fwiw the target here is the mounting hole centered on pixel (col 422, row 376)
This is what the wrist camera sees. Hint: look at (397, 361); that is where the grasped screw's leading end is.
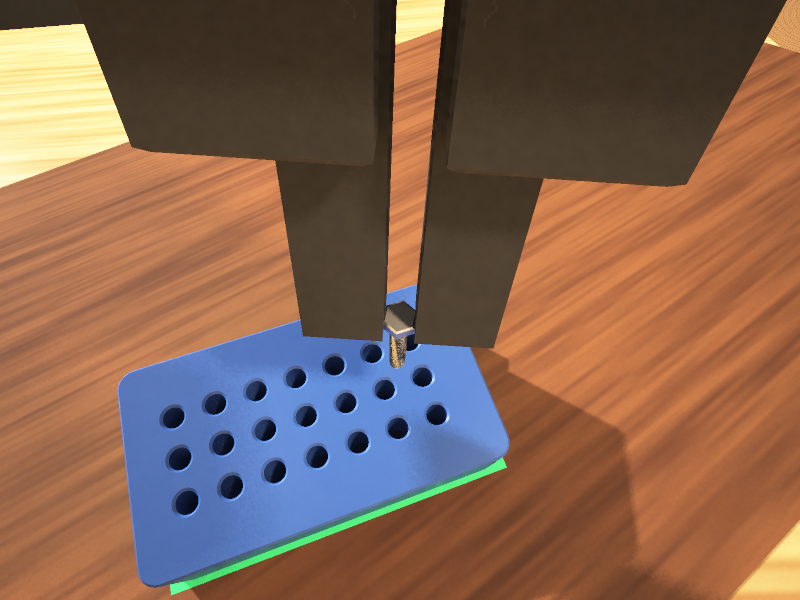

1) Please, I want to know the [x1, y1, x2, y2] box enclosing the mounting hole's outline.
[412, 366, 432, 386]
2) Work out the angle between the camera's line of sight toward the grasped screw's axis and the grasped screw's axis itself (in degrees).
15°
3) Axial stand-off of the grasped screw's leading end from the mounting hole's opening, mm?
15 mm
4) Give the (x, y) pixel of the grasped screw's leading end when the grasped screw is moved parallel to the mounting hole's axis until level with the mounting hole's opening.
(396, 382)
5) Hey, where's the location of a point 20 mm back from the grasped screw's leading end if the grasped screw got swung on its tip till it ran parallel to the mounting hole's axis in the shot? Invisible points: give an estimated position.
(398, 320)
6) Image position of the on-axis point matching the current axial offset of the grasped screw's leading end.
(427, 353)
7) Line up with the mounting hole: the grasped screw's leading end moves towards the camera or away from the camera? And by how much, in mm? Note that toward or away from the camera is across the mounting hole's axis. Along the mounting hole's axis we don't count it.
Away, 2 mm
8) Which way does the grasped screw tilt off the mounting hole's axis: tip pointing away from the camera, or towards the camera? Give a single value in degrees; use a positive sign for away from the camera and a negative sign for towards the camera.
3
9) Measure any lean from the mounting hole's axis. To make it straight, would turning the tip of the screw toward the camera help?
Yes
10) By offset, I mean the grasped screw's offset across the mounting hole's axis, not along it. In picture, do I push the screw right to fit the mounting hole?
Yes
